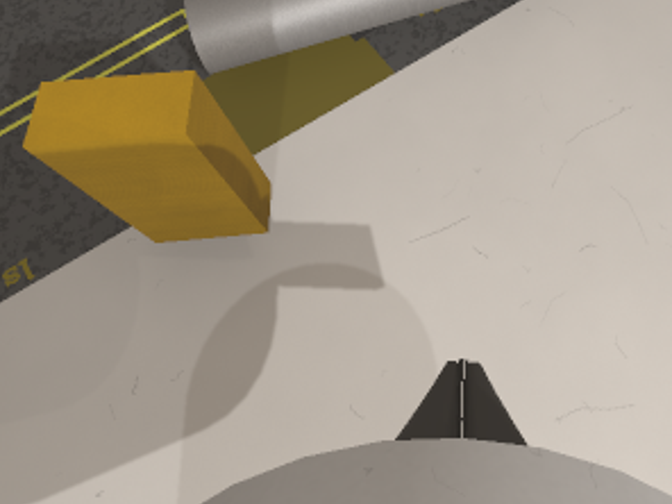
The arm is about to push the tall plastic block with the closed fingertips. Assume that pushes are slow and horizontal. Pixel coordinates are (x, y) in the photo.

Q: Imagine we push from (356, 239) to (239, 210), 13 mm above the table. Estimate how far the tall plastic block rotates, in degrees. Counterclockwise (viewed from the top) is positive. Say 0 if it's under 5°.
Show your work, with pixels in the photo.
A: In the photo, it goes mostly left.
The center of mass is at (172, 169). Projected to the push's height, it's at (204, 201).
The push's line passes through the center of mass.
Pushing left, through the center of mass, slides it with almost no turn.
Answer: 0
